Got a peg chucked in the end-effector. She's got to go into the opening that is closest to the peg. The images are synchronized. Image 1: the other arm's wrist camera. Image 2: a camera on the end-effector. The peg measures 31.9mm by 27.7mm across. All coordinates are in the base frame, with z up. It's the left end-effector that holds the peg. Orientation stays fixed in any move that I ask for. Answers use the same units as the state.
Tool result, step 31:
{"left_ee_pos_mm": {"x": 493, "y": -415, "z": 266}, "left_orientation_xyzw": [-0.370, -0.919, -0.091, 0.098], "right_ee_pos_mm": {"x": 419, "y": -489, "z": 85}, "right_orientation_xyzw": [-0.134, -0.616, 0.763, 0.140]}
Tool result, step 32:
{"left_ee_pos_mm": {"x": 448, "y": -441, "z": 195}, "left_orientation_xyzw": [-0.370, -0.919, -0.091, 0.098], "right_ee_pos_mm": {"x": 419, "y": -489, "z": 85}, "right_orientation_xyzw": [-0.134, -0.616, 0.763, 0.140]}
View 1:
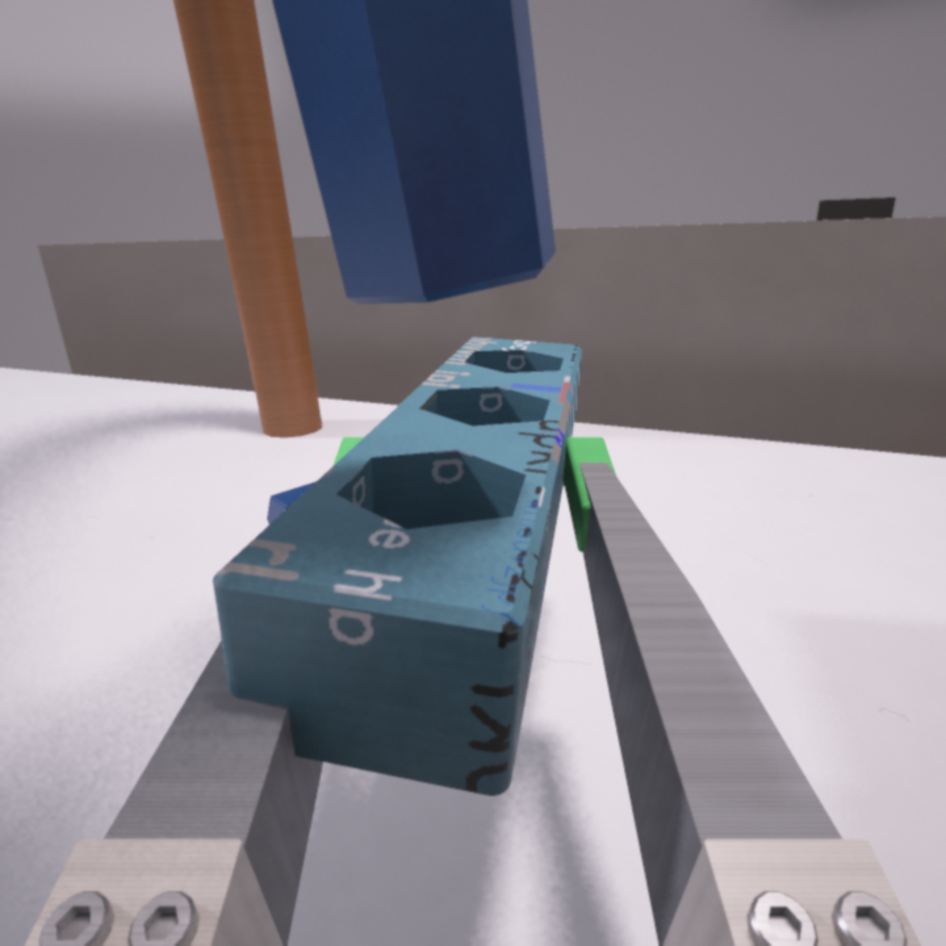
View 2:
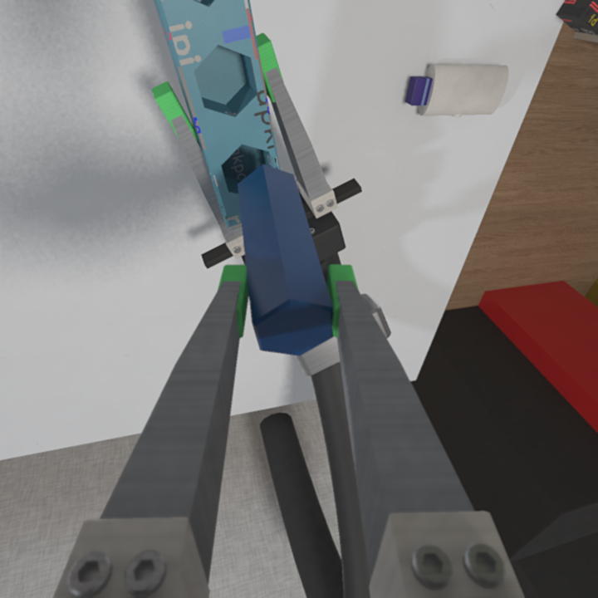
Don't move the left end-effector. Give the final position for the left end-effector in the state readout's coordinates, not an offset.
{"x": 448, "y": -441, "z": 195}

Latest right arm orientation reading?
[-0.134, -0.616, 0.763, 0.140]
